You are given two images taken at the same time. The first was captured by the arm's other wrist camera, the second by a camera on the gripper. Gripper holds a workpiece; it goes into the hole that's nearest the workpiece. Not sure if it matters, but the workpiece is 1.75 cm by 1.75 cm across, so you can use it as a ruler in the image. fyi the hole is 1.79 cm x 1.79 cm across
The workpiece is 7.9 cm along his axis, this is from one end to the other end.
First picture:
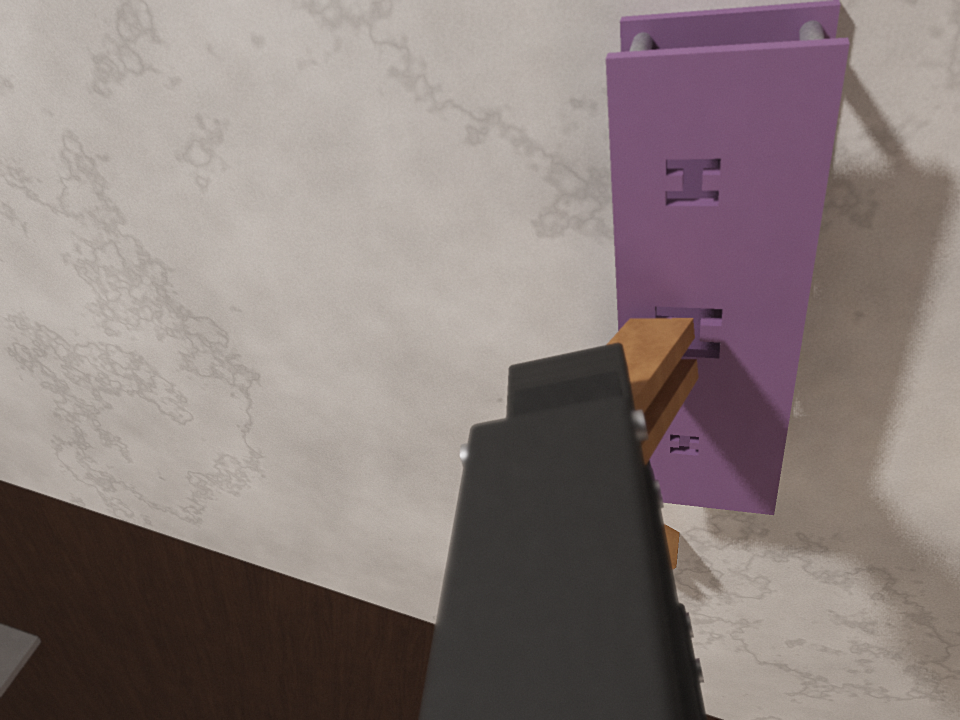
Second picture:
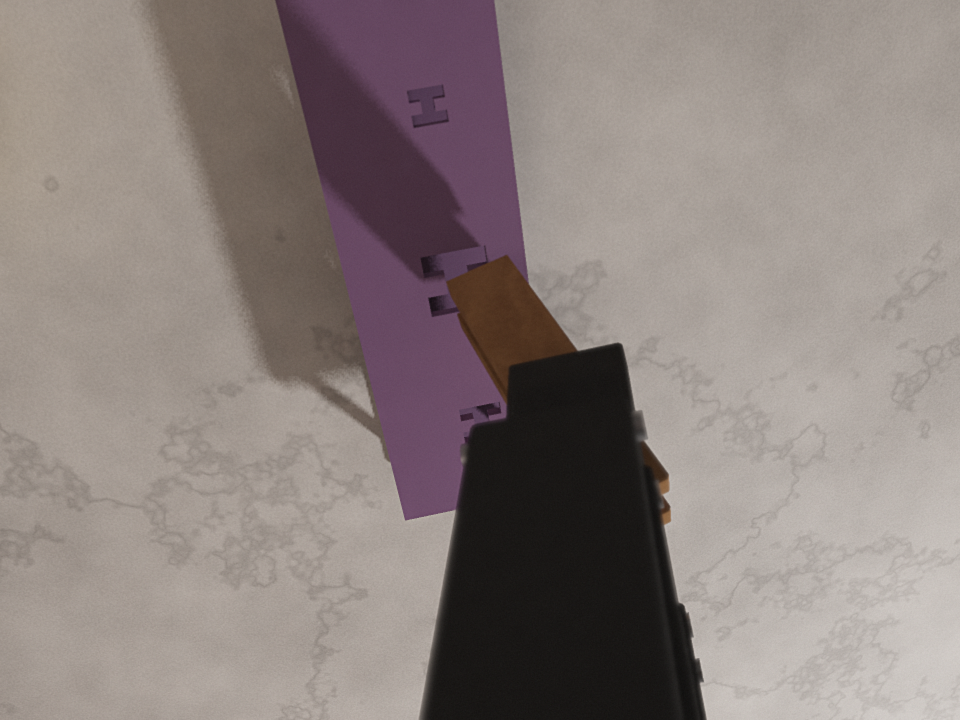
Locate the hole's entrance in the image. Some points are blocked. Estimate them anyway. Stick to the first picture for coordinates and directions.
[687, 332]

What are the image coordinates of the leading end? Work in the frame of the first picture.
[664, 347]

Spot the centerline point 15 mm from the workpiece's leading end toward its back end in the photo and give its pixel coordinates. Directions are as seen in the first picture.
[648, 369]

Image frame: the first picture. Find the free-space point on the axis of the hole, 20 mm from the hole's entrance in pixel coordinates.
[682, 381]

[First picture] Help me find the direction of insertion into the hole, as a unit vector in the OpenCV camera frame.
[0.26, -0.66, 0.70]

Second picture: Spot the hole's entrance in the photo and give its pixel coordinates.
[458, 281]

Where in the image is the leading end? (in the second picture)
[482, 291]

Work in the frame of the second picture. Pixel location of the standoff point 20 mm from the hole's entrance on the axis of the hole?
[467, 310]

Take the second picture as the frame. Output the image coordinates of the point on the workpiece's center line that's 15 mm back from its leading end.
[504, 324]

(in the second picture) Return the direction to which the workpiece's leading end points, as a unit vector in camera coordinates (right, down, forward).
[-0.37, -0.64, 0.68]

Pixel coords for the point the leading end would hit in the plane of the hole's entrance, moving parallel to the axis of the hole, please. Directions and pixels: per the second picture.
[478, 280]

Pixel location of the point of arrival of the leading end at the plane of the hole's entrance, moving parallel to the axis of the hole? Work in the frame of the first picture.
[667, 329]

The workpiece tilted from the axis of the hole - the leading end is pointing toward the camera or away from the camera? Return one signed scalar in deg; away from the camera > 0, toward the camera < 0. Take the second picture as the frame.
-18

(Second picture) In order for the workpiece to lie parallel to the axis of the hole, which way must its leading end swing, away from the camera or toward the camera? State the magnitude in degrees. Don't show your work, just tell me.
away, 18°

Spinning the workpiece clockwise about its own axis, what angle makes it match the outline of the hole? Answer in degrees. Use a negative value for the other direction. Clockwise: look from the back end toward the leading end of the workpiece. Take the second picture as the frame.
9

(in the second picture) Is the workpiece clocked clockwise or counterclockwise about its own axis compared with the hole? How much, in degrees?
counterclockwise, 9°

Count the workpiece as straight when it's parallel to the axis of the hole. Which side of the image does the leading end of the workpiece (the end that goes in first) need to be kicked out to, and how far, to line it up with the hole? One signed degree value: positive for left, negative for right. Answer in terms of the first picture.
13°
